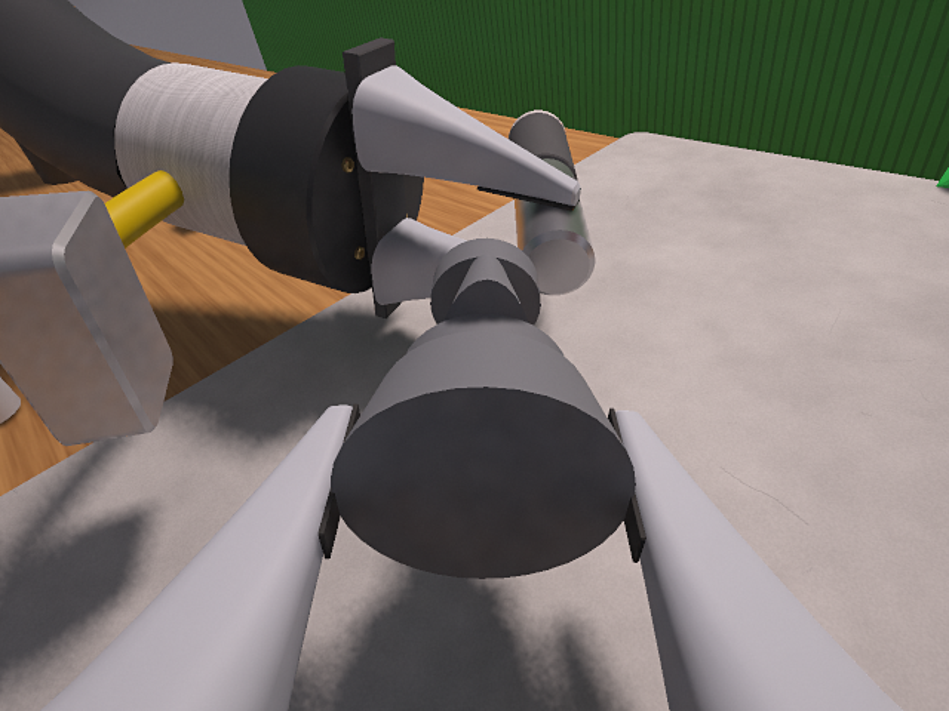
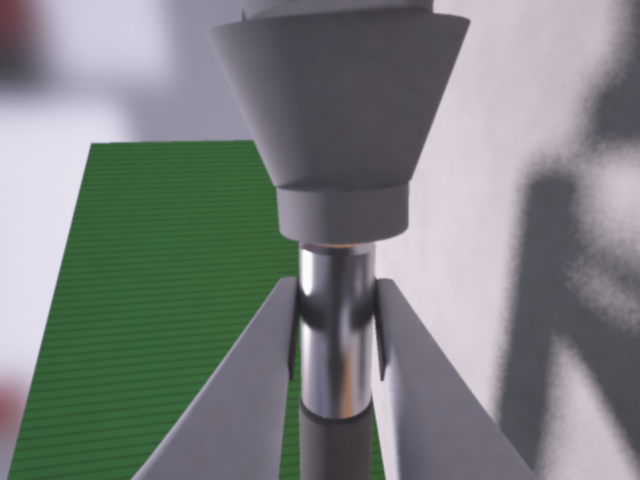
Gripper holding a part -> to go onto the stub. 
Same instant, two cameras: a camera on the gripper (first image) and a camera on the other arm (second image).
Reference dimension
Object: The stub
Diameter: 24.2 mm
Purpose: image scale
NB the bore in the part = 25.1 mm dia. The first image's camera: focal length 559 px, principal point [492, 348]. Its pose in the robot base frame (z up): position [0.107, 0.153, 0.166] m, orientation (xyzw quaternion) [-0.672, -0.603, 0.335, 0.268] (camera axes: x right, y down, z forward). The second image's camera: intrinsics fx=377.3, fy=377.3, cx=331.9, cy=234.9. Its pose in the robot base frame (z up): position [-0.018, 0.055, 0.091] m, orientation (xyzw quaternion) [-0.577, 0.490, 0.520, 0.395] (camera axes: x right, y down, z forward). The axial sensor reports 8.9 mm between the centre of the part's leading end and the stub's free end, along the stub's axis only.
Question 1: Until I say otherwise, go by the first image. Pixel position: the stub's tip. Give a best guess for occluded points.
[557, 267]

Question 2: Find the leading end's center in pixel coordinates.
[485, 285]

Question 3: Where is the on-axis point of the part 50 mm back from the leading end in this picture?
[484, 399]

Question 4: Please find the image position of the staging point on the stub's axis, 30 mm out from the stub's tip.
[566, 327]

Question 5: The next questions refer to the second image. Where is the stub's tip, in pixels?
[337, 237]

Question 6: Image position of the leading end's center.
[343, 227]

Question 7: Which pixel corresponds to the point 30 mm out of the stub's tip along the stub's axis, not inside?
[338, 138]

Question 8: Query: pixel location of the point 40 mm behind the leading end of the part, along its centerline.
[338, 51]

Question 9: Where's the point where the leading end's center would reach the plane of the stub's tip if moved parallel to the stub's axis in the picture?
[343, 261]

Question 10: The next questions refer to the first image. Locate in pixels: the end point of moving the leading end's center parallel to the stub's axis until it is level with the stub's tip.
[486, 269]

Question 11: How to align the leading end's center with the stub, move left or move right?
Right

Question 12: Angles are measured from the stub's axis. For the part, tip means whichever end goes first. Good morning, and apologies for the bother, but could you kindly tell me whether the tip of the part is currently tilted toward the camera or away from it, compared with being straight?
Away

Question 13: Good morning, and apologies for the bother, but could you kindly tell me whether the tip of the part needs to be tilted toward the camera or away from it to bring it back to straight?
Toward

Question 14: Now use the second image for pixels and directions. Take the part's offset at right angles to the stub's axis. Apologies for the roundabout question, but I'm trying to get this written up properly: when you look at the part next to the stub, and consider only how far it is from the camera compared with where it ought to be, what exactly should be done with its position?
Move it farther from the camera

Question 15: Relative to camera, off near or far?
Near

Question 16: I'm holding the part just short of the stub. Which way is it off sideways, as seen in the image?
Right.

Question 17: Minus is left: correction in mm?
-2 mm
